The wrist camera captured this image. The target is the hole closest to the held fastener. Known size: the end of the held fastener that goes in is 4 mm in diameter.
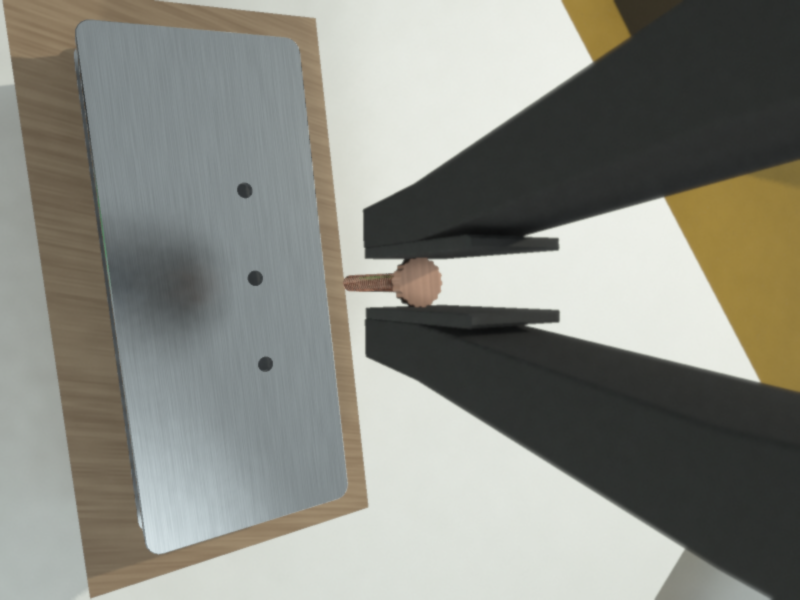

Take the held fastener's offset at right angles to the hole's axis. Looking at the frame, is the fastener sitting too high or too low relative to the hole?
Too low
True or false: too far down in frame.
True
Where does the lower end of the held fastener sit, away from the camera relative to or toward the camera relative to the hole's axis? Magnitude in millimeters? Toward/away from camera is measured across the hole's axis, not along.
toward, 0.4 mm
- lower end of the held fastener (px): (350, 283)
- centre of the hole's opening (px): (255, 278)
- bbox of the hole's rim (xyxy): [247, 270, 263, 286]
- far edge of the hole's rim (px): (263, 278)
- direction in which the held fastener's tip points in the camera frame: [-0.49, -0.02, 0.87]
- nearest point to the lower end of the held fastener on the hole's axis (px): (351, 273)
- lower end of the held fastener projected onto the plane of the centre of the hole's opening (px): (254, 284)
